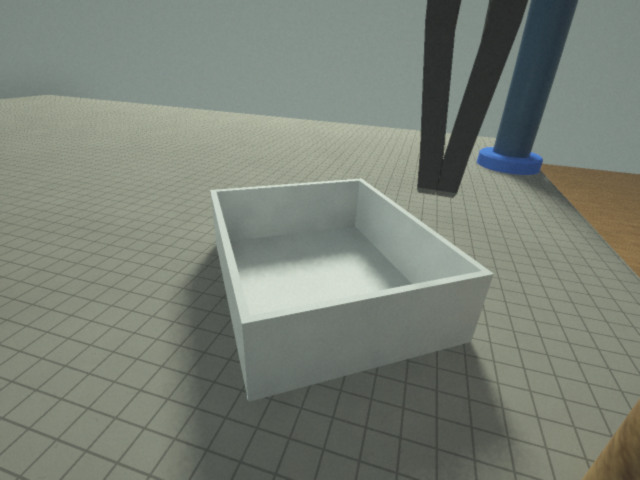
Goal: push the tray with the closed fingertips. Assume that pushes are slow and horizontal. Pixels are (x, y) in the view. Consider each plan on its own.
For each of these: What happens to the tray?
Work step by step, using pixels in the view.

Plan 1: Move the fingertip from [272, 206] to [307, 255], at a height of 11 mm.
Center of mass: [322, 264]
Looking along the push, its line passes 2 mm right of the center of mass.
That leaves almost no lever to turn it.
Answer: It slides along with almost no turn.

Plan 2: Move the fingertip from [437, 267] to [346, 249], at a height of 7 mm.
Center of mass: [322, 264]
Looking along the push, its line passes 43 mm right of the center of mass.
Pushing on the right turns it counterclockwise.
Answer: It slides, and turns counterclockwise by about 25° (seen from above).

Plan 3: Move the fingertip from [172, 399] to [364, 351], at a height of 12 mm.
Center of mass: [322, 264]
Looking along the push, its line passes 76 mm right of the center of mass.
Pushing on the right turns it counterclockwise.
Answer: It slides, and turns counterclockwise by about 35° (seen from above).

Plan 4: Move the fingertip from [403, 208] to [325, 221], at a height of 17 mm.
Center of mass: [322, 264]
Looking along the push, its line passes 60 mm right of the center of mass.
Pushing on the right turns it counterclockwise.
Answer: It slides, and turns counterclockwise by about 20° (seen from above).

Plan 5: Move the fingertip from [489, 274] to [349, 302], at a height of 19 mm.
Center of mass: [322, 264]
Looking along the push, its line passes 47 mm left of the center of mass.
Pushing on the left turns it clockwise.
Answer: It slides, and turns clockwise by about 30° (seen from above).
